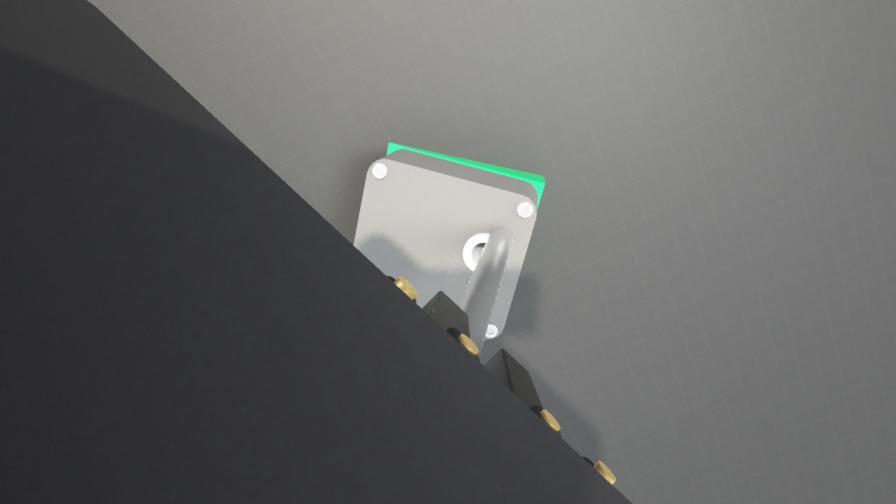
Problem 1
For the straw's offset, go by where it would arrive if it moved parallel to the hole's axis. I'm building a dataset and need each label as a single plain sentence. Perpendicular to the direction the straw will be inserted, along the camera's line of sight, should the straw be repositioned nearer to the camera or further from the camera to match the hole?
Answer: It should be repositioned further from the camera.

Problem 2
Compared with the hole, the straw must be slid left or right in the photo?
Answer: Left

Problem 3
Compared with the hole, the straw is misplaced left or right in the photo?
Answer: Right
